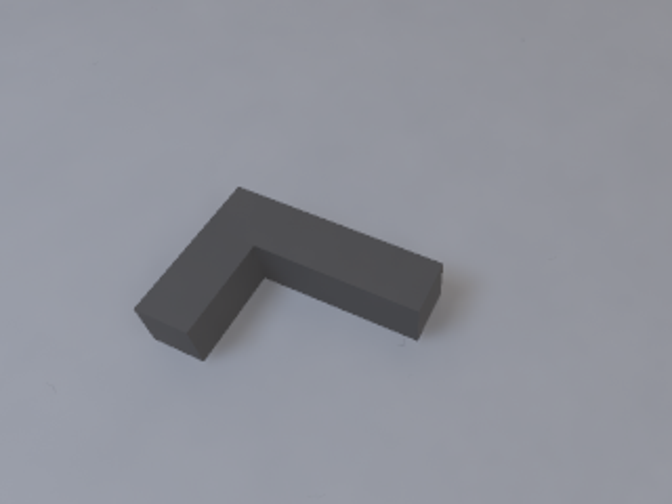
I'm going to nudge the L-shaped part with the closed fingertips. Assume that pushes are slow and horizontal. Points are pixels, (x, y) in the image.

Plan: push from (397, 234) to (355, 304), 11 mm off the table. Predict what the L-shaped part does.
It slides, and turns clockwise by about 25° (seen from above).
